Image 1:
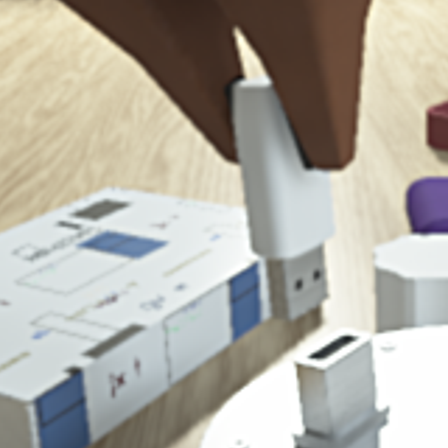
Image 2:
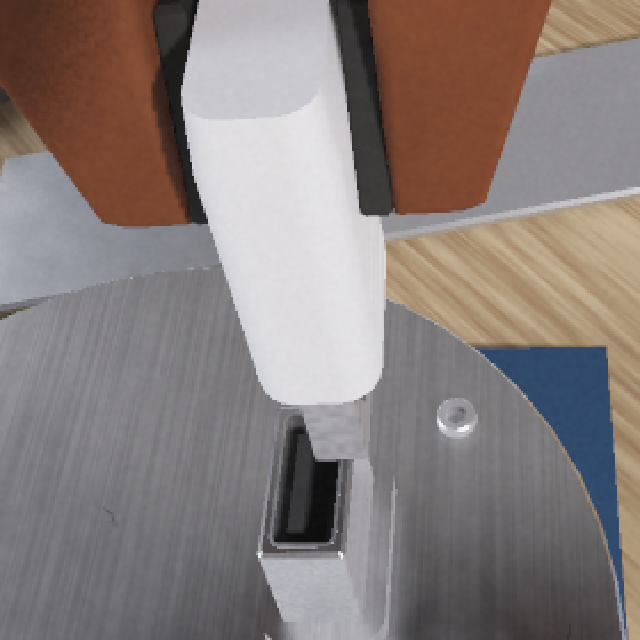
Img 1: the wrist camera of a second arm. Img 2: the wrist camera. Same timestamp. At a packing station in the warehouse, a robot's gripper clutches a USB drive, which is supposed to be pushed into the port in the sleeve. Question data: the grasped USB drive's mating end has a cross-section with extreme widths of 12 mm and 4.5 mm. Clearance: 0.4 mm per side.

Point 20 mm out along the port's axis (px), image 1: (322, 243)
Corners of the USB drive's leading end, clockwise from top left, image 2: (324, 341), (374, 339), (369, 460), (315, 462)
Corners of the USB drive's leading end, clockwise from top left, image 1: (270, 318), (311, 295), (330, 298), (290, 322)
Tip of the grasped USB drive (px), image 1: (301, 308)

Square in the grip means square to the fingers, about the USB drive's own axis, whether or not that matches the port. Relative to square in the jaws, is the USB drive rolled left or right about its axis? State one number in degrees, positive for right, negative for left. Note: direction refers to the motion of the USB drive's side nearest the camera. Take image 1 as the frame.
0
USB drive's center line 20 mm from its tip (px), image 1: (289, 201)
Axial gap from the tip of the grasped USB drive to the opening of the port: 8.1 mm
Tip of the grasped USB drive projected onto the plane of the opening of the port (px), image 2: (357, 447)
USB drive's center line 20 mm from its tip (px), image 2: (311, 253)
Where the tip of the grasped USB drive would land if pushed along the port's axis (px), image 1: (306, 349)
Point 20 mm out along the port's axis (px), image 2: (270, 346)

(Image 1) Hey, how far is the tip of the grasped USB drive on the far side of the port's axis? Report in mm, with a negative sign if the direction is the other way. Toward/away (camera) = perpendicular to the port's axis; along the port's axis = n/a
+0.5

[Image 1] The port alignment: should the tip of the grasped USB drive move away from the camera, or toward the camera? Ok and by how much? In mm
0.5 mm toward
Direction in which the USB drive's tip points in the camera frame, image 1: [0.09, 0.97, 0.24]
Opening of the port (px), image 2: (309, 476)
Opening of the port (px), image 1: (333, 347)
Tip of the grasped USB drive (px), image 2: (345, 398)

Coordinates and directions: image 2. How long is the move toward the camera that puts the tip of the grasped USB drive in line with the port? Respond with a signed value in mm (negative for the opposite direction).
+1.4

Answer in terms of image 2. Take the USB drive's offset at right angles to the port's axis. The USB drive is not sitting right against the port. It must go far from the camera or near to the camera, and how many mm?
Near to the camera, by 1.4 mm.
